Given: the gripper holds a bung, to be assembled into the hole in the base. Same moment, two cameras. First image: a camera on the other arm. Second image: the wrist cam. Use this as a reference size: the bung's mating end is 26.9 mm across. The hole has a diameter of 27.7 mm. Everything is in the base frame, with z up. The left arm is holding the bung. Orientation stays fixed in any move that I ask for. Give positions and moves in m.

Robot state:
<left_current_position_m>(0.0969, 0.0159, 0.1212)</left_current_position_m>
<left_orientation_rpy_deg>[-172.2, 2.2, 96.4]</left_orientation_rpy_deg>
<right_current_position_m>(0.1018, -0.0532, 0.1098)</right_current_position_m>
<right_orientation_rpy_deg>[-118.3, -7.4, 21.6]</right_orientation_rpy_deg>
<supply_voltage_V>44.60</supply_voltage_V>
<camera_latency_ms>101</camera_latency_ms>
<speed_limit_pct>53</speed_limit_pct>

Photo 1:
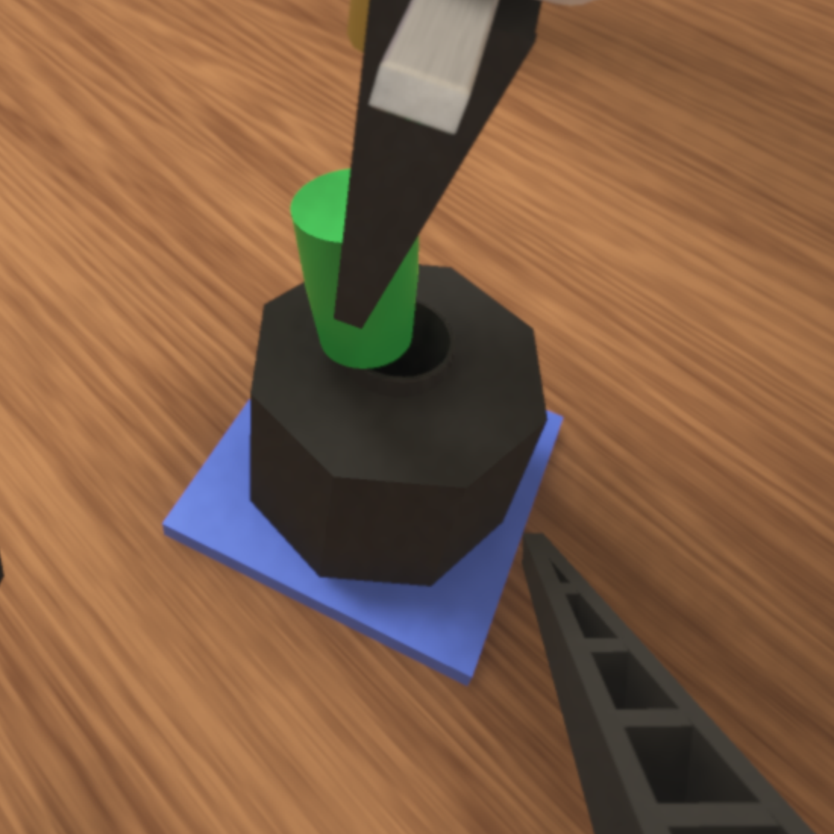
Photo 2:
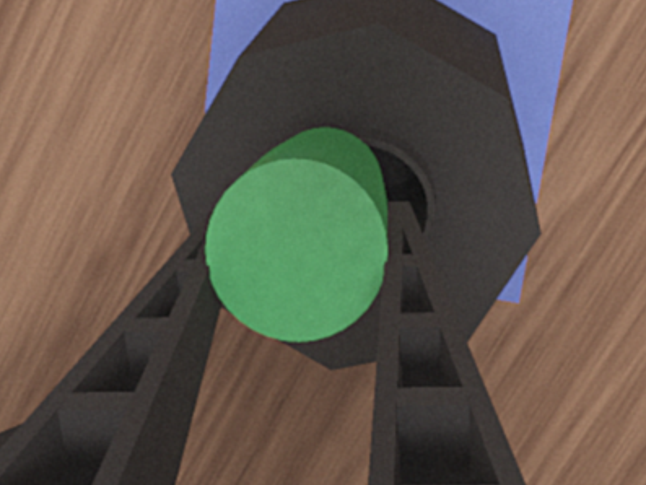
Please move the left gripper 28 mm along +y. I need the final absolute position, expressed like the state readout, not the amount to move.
(0.0969, 0.0439, 0.1212)
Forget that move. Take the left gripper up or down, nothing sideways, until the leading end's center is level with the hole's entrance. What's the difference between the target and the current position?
(0.0000, 0.0000, -0.0043)
